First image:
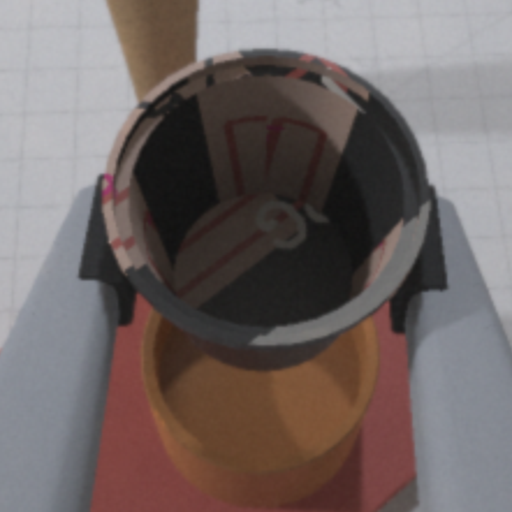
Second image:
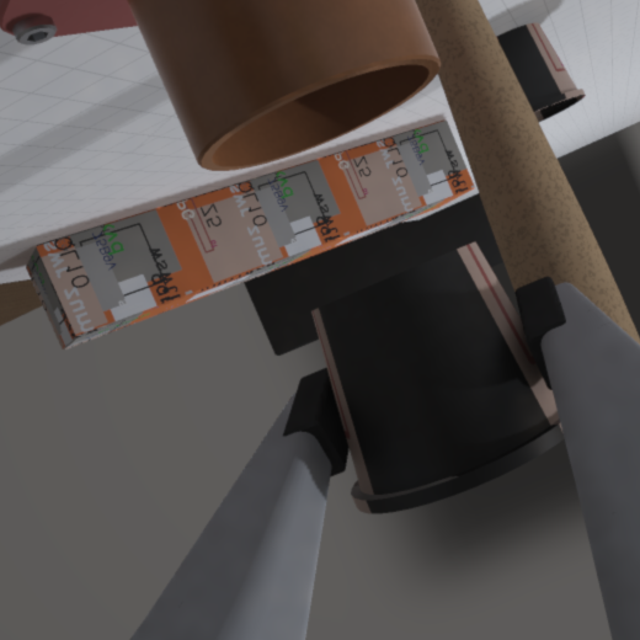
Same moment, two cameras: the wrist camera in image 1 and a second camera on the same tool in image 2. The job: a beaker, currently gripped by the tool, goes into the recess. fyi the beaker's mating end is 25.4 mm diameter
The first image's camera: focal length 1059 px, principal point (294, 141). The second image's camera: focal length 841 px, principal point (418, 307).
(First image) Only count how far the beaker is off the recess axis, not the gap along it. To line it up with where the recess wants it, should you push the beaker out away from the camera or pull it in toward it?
Pull in
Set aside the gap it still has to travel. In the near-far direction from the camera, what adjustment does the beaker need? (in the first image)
Move it nearer the camera.
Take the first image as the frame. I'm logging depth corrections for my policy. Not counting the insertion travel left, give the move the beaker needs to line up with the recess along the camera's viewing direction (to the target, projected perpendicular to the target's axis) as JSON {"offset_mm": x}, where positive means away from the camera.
{"offset_mm": -2.7}
